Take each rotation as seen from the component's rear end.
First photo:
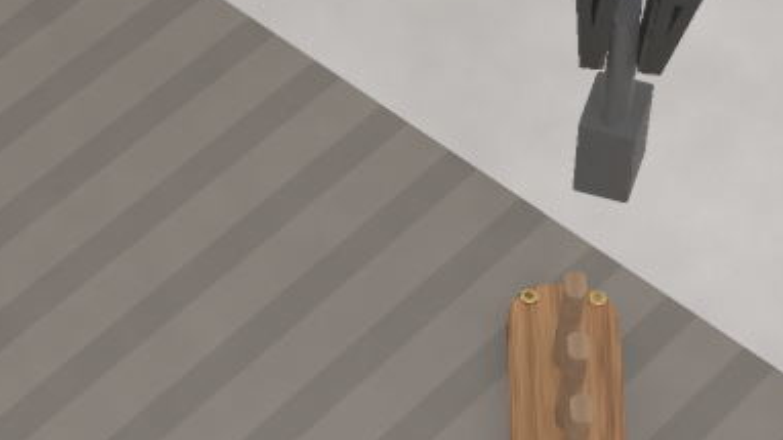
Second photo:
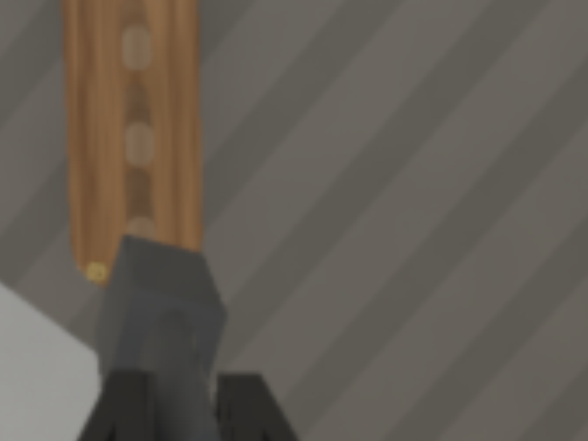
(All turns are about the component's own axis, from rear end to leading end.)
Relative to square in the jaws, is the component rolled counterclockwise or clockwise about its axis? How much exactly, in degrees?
15° clockwise
